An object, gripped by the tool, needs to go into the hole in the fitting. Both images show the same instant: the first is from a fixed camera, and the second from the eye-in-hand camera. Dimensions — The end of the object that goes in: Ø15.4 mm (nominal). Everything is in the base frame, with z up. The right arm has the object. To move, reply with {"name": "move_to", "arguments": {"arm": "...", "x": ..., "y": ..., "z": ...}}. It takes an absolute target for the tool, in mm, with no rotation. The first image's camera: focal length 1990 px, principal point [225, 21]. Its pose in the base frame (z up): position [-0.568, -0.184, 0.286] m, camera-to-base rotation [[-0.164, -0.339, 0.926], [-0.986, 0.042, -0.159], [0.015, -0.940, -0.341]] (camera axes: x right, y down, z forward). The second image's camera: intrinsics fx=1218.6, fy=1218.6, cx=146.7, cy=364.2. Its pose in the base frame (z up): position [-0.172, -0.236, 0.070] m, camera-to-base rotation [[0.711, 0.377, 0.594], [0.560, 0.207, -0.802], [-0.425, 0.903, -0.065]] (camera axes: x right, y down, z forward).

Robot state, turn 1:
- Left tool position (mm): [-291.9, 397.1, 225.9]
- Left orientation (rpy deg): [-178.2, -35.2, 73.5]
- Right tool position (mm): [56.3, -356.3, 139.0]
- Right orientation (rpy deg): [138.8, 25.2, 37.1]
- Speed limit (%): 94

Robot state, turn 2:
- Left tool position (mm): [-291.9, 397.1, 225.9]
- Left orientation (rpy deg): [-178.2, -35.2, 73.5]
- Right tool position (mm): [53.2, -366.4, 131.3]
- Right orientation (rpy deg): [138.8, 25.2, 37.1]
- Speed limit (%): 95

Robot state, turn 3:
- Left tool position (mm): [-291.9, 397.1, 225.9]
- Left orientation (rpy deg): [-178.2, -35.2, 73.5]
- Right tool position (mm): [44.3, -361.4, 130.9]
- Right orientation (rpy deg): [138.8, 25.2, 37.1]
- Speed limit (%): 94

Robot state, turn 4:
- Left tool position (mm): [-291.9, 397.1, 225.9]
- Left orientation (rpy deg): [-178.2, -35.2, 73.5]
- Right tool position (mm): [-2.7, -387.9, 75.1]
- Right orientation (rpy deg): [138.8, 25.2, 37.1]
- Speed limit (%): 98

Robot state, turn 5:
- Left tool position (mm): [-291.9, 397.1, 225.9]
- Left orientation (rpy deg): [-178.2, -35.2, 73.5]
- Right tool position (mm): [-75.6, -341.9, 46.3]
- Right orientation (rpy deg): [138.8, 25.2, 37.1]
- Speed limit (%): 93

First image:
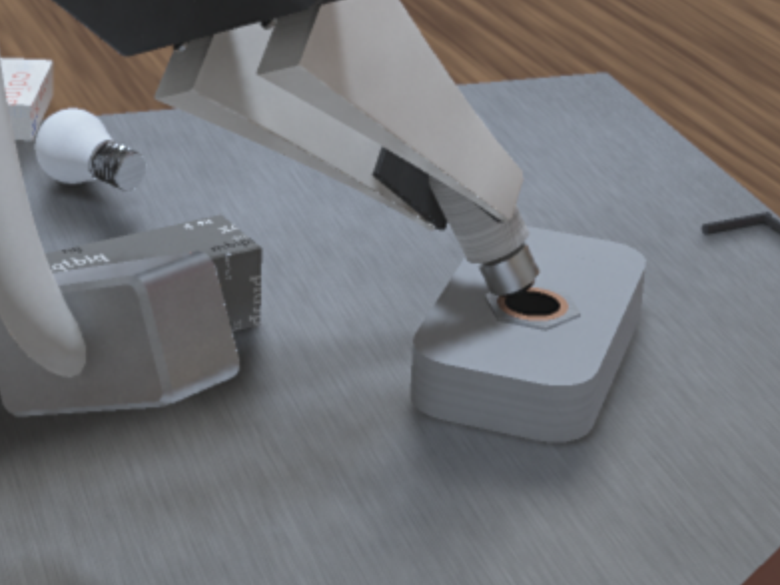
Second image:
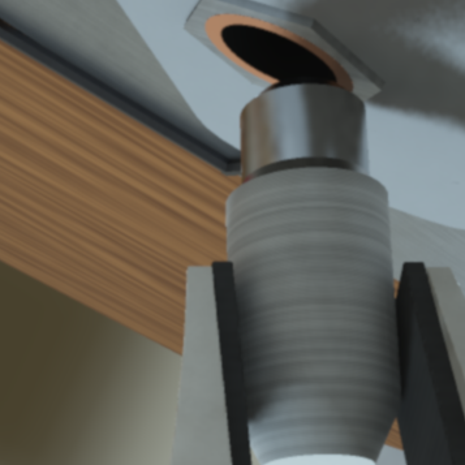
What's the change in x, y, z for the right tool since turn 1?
[-131.9, 14.4, -92.7]
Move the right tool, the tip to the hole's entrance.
{"name": "move_to", "arguments": {"arm": "right", "x": -79.0, "y": -345.3, "z": 42.6}}
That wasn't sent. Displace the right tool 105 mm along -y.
{"name": "move_to", "arguments": {"arm": "right", "x": -75.6, "y": -446.9, "z": 46.3}}
